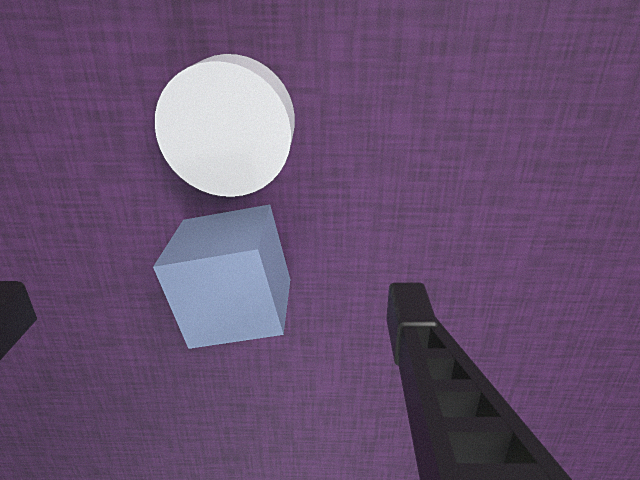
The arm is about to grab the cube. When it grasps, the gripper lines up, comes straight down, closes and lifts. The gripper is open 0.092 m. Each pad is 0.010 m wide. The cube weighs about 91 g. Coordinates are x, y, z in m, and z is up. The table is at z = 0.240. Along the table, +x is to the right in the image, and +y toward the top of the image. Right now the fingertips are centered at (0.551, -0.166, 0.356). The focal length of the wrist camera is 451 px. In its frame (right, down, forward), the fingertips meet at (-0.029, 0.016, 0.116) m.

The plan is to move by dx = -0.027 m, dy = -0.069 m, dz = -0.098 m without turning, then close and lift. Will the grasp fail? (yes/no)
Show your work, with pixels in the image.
Open fingertips: (128, 297) and (304, 297)
Their height above the table: 0.018 m
Way in: clear.
The fingers overlap it by 0.028 m from their tips.
Width at the pads: 0.046 m
Once gripped, the pads press on it head-on.
Weight: about 91 g
Center of mass: (230, 274), 0.019 m horizontally from the middle of where it's gripped
The pads can hold that.
Answer: no

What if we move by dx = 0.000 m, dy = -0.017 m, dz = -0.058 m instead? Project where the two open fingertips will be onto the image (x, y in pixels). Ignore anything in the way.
(130, 247) and (366, 248)

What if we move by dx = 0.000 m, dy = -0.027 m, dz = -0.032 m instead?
(108, 310) and (370, 311)
